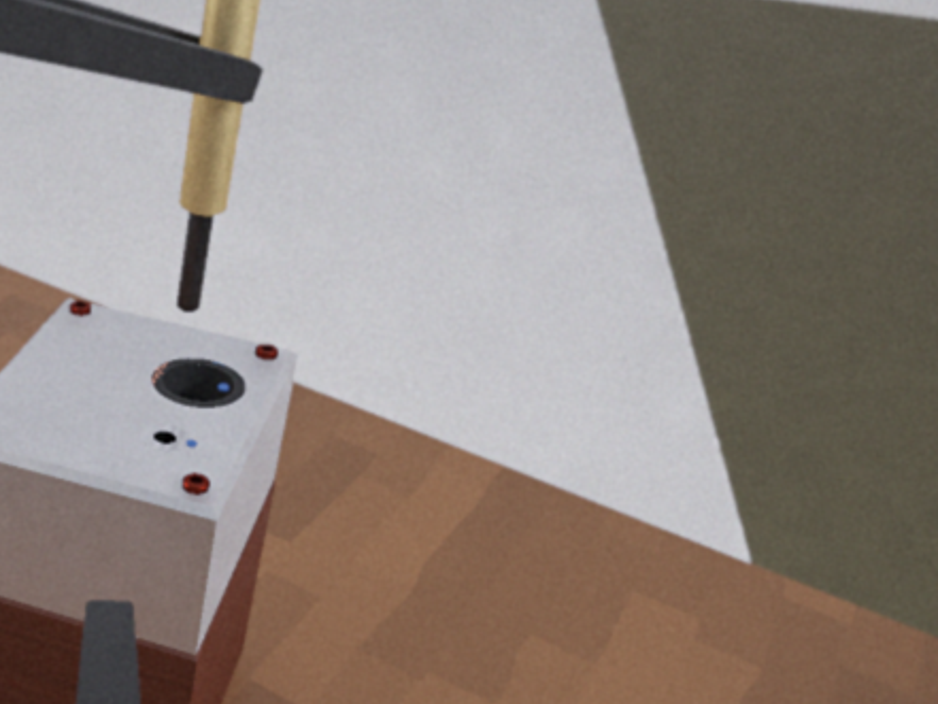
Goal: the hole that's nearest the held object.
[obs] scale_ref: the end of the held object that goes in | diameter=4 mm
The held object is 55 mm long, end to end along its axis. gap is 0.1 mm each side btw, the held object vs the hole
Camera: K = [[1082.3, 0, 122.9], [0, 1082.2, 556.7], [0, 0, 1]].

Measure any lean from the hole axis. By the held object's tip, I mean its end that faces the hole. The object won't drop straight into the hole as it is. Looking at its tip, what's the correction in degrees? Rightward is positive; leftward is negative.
+2°

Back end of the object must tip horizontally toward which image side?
Left

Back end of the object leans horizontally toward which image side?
Right

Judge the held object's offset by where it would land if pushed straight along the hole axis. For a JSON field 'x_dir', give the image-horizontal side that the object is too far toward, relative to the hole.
right

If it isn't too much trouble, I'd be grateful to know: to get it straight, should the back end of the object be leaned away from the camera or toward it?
Away

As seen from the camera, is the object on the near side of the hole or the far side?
far
